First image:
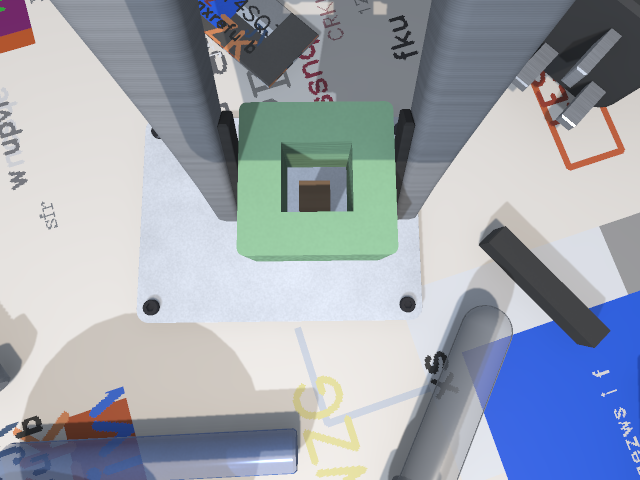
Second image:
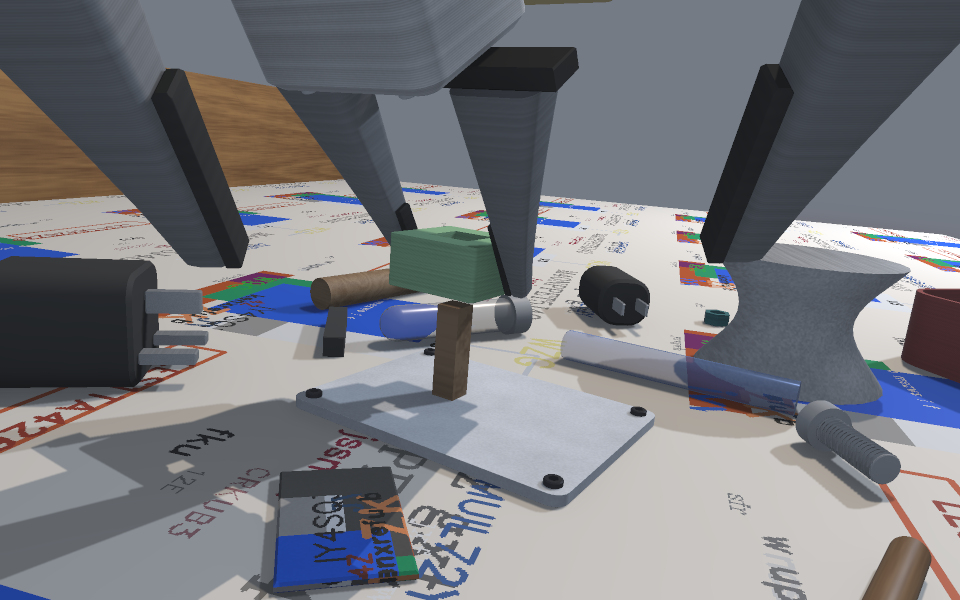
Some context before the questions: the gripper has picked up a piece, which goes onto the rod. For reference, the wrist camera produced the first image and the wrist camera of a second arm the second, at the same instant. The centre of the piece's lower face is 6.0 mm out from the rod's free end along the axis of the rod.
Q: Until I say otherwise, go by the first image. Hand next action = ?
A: It's lined up and straight, so push it straight on.

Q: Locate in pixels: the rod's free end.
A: [314, 195]

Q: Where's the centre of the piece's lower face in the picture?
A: [317, 195]

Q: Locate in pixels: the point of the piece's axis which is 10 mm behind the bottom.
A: [316, 185]

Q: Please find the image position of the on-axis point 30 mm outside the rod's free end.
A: [314, 159]

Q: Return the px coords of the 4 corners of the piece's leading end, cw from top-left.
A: [252, 134], [380, 133], [384, 260], [251, 261]

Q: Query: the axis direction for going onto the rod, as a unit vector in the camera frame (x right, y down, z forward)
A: [-0.01, 0.13, 0.99]

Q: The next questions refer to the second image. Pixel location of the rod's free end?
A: [455, 304]

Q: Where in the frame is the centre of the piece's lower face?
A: [457, 286]

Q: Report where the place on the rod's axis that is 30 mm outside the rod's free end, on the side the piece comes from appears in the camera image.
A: [461, 217]

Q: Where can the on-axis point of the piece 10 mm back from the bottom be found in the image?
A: [460, 258]

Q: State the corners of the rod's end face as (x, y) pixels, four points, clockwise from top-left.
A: [437, 303], [452, 300], [473, 304], [458, 308]

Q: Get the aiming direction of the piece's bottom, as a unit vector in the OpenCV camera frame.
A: [-0.08, 0.97, 0.23]

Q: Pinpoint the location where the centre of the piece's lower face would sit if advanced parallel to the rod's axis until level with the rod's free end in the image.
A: [456, 303]

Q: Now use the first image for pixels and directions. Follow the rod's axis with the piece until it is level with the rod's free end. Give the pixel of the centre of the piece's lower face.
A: [317, 201]
